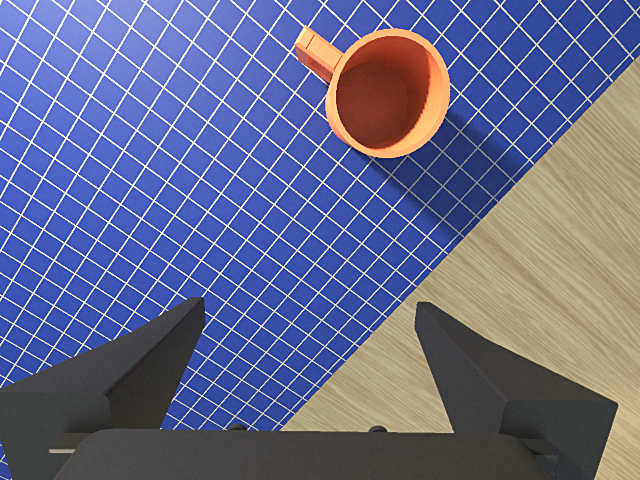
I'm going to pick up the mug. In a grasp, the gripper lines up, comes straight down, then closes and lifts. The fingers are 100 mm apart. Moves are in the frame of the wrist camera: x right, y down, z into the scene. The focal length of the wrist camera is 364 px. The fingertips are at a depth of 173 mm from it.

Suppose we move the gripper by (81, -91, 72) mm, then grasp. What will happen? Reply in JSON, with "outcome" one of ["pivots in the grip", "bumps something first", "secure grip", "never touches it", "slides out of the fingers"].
{"outcome": "bumps something first"}

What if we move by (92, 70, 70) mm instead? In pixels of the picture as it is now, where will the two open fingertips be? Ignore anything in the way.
(377, 395) and (526, 398)

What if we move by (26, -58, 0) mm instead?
(260, 187) and (470, 192)

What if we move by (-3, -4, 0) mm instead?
(199, 301) and (410, 305)

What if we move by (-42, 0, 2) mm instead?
(118, 309) and (328, 313)

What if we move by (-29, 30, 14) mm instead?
(157, 363) and (352, 366)

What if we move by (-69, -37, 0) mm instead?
(59, 231) and (271, 236)

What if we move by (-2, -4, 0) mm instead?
(201, 301) and (411, 305)

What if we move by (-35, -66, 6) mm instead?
(136, 173) and (340, 179)
